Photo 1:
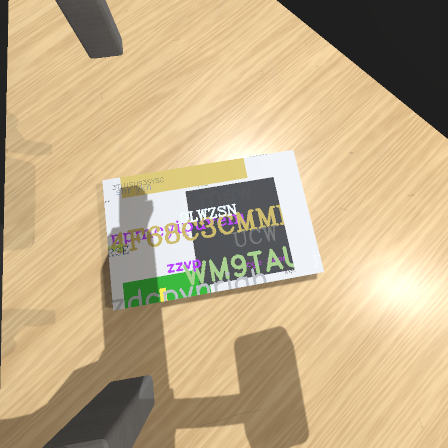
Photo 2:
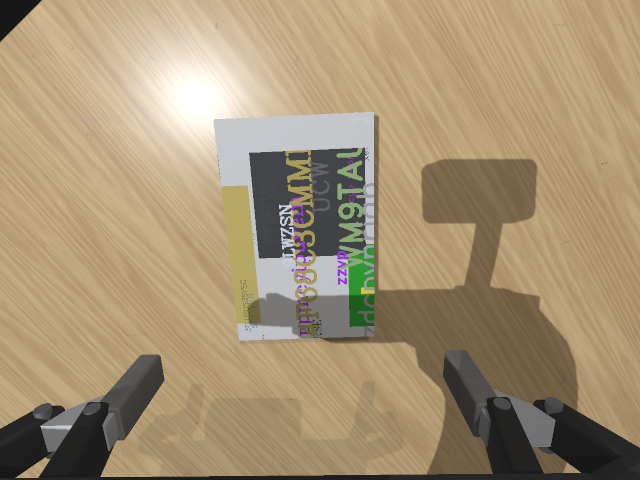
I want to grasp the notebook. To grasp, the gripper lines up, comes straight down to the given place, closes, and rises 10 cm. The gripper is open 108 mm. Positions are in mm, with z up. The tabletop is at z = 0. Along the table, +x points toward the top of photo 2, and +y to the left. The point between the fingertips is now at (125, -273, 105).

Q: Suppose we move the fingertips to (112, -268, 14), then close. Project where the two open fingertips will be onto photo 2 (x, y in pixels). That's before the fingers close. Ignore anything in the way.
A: (220, 297) and (387, 294)

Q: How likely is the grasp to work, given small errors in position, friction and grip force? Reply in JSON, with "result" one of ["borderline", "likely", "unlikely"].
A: {"result": "unlikely"}

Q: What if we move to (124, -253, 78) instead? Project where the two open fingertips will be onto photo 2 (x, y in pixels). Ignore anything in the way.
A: (147, 331) and (380, 328)

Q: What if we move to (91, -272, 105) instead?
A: (171, 437) and (434, 434)

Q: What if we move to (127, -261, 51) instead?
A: (185, 300) and (387, 297)

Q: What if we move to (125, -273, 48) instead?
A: (209, 302) and (408, 299)

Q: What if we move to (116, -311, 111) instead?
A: (259, 397) and (548, 394)

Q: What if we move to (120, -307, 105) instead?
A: (251, 378) and (531, 374)

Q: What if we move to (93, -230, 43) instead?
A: (144, 348) and (329, 346)

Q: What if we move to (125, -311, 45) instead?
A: (280, 300) and (477, 297)
